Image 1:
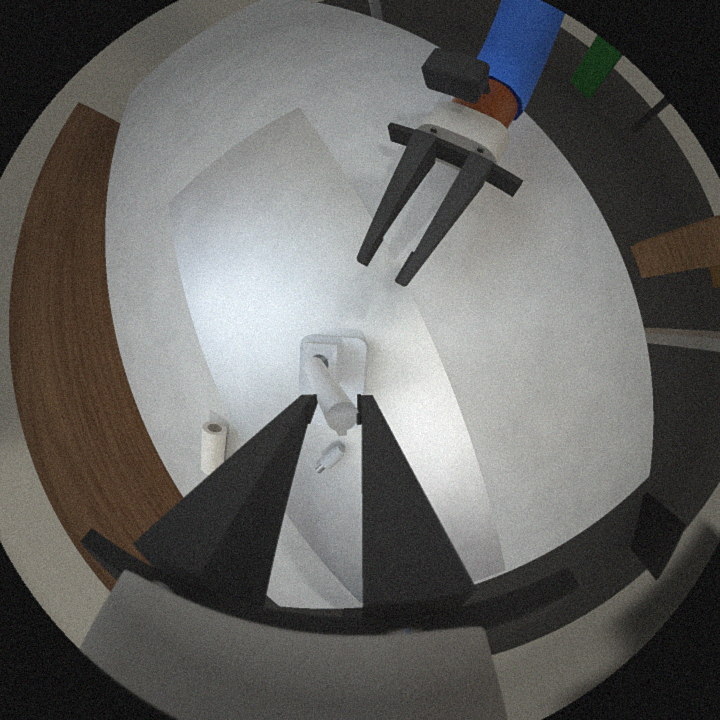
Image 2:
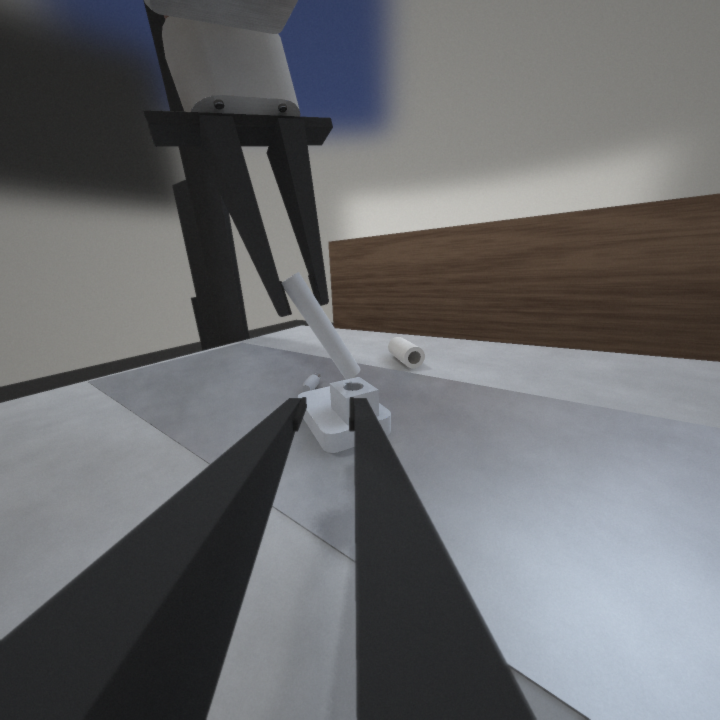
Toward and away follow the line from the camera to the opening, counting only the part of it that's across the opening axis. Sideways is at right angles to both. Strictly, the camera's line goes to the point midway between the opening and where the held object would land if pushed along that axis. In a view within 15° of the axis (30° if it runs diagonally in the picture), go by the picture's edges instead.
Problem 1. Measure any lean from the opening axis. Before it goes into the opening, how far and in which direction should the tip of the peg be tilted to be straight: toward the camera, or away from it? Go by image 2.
8° toward the camera
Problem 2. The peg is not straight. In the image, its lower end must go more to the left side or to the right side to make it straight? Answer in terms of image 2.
left
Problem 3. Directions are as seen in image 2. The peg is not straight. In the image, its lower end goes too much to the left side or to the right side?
right
